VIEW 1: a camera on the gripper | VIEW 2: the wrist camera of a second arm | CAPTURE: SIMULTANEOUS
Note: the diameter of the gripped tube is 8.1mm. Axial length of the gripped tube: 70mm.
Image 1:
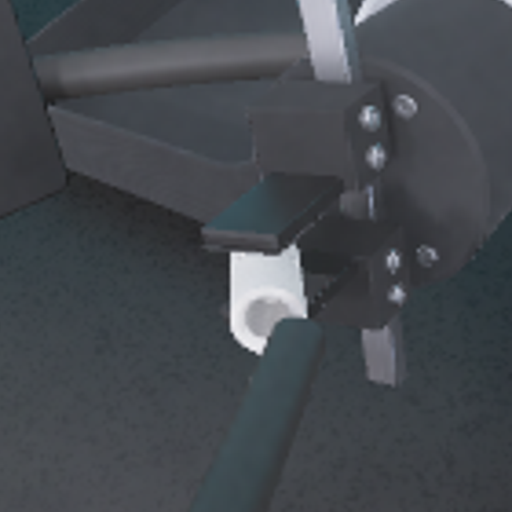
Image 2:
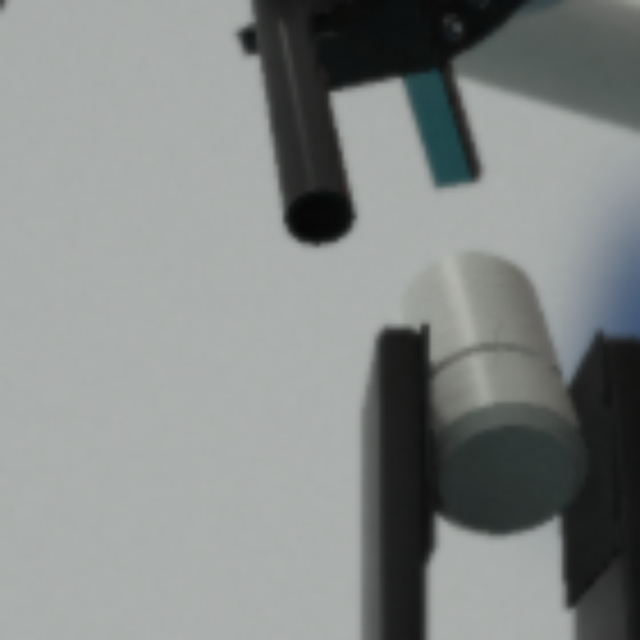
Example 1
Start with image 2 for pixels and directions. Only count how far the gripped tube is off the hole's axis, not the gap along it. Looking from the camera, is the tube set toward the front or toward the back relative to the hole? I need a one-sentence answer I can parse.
It is set toward the back.

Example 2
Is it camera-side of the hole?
No.

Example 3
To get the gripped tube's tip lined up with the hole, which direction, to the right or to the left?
Right

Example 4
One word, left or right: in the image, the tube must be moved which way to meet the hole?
right

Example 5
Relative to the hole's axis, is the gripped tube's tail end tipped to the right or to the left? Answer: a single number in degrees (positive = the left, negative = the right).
+3

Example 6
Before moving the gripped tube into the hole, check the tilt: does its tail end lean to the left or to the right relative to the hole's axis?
Left

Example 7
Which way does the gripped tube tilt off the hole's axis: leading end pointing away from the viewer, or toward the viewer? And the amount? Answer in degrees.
Away, 13 degrees

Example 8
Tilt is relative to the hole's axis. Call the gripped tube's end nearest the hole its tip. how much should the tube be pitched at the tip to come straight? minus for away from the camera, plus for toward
+13°
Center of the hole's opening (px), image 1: (268, 321)
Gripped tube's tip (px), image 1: (297, 342)
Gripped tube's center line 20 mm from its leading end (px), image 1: (269, 413)
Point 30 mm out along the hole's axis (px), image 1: (273, 420)
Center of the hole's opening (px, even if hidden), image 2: (469, 315)
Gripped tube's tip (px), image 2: (319, 218)
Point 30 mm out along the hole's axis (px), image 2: (435, 177)
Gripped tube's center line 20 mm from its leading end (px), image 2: (301, 117)
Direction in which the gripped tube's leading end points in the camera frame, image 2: [0.06, 0.75, -0.66]
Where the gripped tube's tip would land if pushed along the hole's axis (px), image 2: (329, 362)
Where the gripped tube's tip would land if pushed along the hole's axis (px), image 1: (288, 250)

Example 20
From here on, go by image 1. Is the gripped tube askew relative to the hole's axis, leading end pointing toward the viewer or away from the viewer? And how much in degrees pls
Away, 4 degrees
